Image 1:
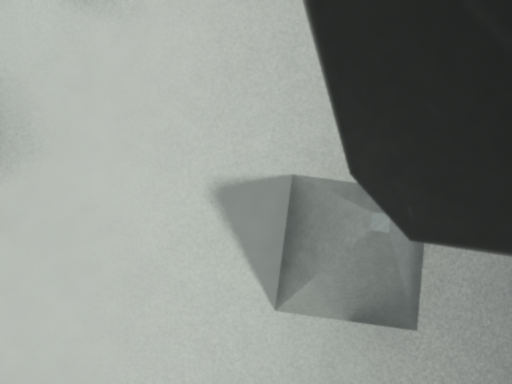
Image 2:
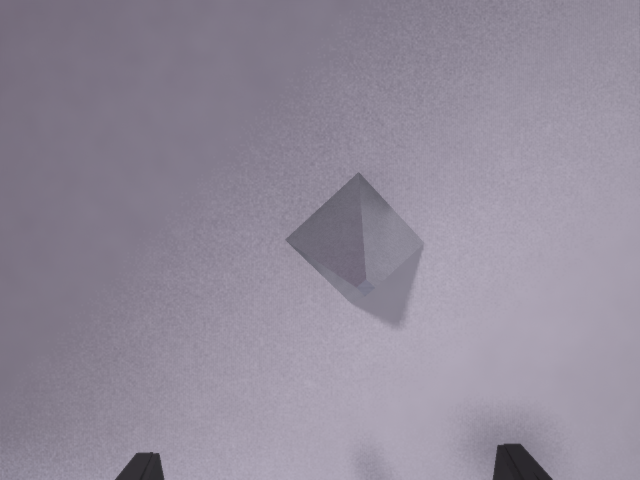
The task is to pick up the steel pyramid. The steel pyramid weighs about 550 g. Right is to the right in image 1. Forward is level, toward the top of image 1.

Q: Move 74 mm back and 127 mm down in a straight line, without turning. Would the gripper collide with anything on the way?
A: No.
